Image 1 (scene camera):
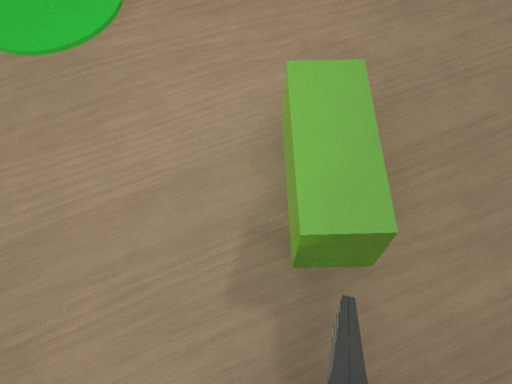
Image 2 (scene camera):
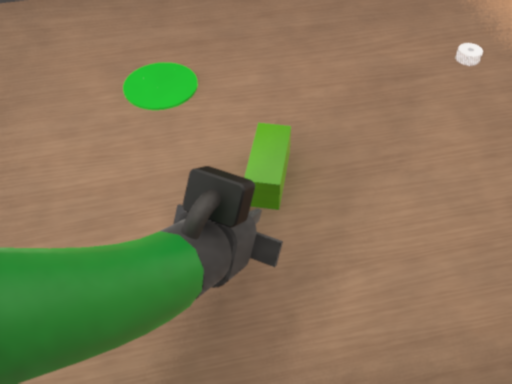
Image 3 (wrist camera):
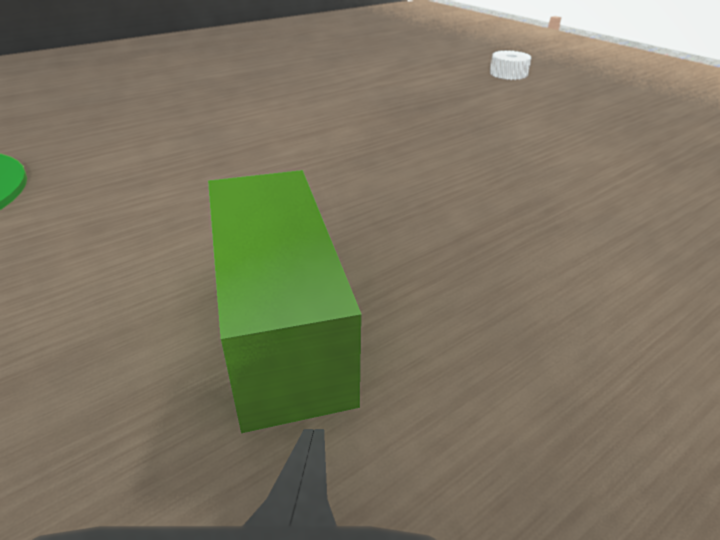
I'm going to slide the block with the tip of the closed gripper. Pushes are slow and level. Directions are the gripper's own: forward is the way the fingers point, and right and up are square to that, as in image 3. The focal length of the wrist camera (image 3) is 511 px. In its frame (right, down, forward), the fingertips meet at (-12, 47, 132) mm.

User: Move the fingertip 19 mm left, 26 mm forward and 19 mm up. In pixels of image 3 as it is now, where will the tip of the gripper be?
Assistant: (260, 357)

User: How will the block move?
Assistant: It slides, and turns clockwise by about 10° (seen from above).
